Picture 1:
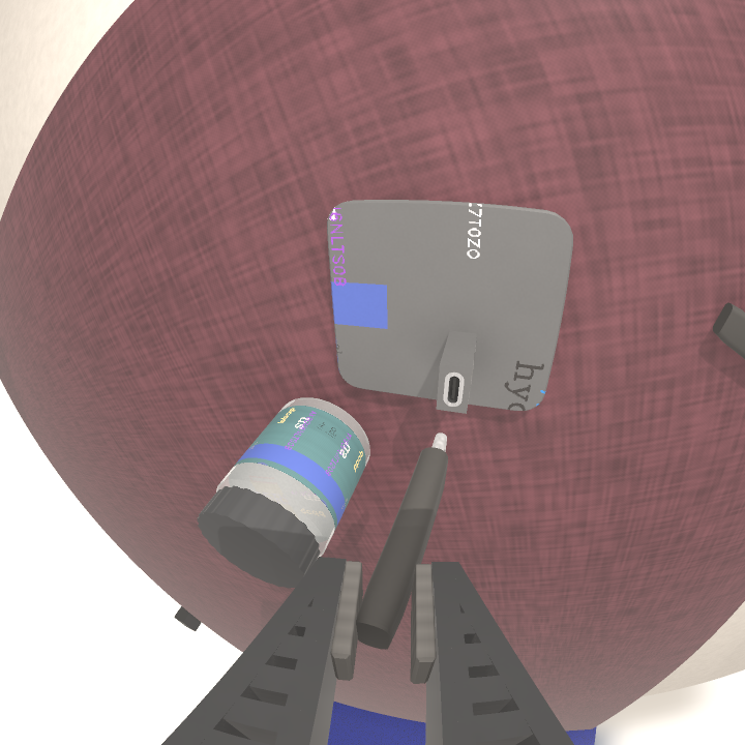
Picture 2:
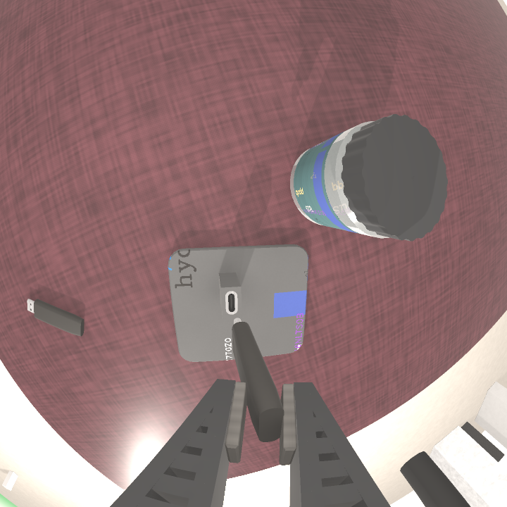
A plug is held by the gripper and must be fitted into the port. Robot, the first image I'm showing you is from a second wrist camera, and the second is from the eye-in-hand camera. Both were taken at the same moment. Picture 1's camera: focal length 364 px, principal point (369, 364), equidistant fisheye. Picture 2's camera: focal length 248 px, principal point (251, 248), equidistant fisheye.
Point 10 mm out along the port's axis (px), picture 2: (233, 312)
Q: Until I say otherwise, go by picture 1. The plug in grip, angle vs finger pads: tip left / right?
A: Right
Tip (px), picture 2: (237, 328)
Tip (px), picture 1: (440, 446)
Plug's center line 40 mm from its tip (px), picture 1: (378, 620)
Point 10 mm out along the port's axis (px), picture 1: (448, 412)
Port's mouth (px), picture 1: (453, 389)
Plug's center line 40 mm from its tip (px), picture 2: (267, 416)
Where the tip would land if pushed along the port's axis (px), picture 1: (453, 390)
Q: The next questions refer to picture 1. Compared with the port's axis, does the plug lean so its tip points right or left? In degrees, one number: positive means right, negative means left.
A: 2.1
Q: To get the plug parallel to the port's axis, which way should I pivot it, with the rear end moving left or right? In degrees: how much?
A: Right, 2.1°
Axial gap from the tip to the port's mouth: 23 mm
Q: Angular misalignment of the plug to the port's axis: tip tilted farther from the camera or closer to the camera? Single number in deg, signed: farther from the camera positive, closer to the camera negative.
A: -0.1
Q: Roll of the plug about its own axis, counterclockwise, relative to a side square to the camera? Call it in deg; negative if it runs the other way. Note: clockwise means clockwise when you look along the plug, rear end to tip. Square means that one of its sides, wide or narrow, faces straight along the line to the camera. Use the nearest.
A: 7.7
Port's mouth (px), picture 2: (231, 302)
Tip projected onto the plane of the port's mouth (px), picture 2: (231, 302)
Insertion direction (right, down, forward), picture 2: [-0.16, -0.18, 0.97]
